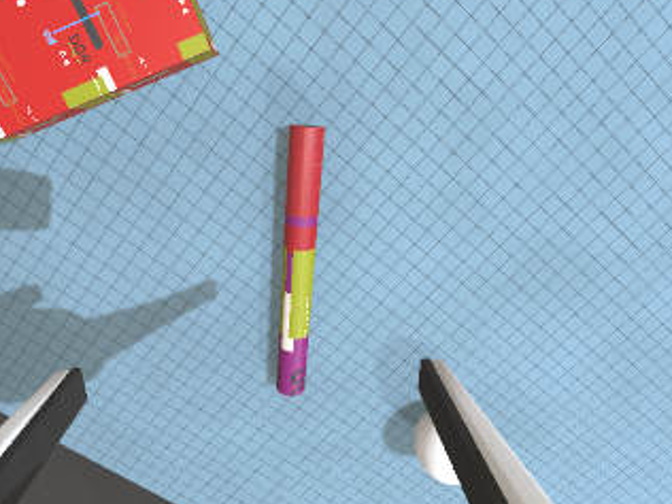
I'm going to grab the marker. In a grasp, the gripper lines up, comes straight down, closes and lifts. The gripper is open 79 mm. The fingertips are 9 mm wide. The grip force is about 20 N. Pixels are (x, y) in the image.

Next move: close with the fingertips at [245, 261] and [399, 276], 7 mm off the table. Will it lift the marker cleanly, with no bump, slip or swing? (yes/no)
yes
